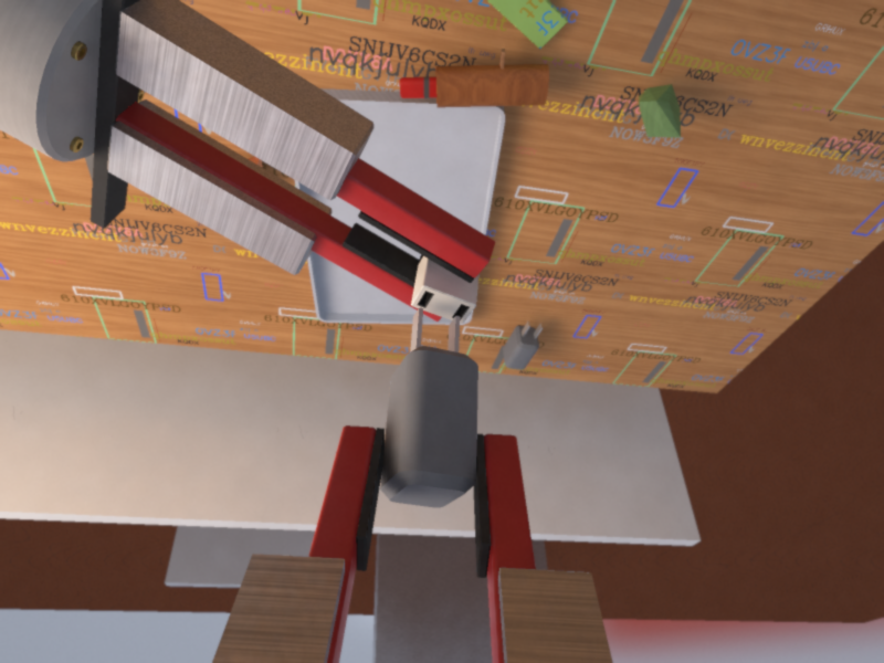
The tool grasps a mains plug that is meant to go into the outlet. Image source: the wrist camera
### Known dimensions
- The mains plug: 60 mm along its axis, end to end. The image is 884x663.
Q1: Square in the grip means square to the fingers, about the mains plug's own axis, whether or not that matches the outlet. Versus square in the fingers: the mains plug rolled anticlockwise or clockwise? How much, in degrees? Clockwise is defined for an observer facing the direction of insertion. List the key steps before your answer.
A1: Across its tip, its midline runs from (416, 311) to (456, 320)
Square in the fingers, that would run from (415, 314) to (458, 317)
So it's rolled about 18° clockwise
Final answer: 18° clockwise
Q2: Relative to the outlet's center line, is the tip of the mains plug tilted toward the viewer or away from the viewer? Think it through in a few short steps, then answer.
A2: If it were straight, the mains plug would be seen about 49° from end-on
It's seen about 59° from end-on
Its tail end leans 59 - 49 = 10° away from the viewer, so its tip points toward the viewer
Final answer: toward
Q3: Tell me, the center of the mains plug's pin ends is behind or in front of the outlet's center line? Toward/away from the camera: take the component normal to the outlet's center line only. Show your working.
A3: Tip at (436, 315), outlet at (443, 306)
Gap along the axis ≈ 3.1 mm
Pushed straight in, it lands at (437, 308)
Its miss has a component of 3.7 px away from the viewer
Scale that way ≈ 1.99 px/mm
Offset = 3.7 / 1.99 = 1.9 mm
Final answer: behind
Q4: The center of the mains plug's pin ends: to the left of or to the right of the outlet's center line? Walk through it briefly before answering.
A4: Tip at (436, 315), outlet at (443, 306)
Gap along the axis ≈ 3.1 mm
Pushed straight in, it lands at (437, 308)
Its miss has a component of 5.2 px to the left
Scale that way ≈ 3.01 px/mm
Offset = 5.2 / 3.01 = 1.7 mm
Final answer: left
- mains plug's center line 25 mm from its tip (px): (432, 385)
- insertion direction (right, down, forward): [0.11, -0.77, 0.62]
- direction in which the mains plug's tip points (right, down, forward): [0.05, -0.88, 0.48]
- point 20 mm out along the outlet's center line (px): (436, 353)
